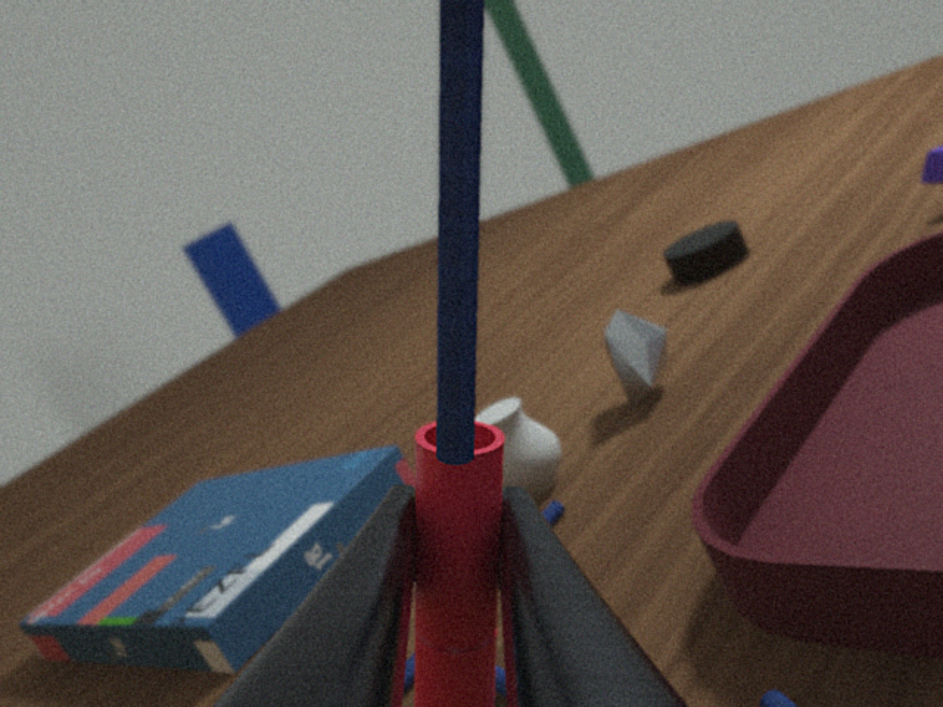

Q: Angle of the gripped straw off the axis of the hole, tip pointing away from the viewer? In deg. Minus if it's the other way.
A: 2
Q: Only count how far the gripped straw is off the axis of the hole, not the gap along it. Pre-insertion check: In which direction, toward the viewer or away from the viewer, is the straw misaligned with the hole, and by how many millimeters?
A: Toward the viewer, 7 mm
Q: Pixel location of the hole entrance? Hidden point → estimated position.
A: (459, 436)
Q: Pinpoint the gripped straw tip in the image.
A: (455, 456)
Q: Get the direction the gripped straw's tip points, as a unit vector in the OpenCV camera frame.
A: [-0.02, 0.94, 0.35]
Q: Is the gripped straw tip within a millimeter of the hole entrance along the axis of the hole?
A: Yes
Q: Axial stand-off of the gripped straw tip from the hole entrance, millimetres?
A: 0 mm
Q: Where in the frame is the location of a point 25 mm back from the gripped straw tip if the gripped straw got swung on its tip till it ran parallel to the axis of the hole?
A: (458, 276)
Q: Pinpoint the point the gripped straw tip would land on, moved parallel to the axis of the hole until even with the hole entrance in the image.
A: (455, 458)
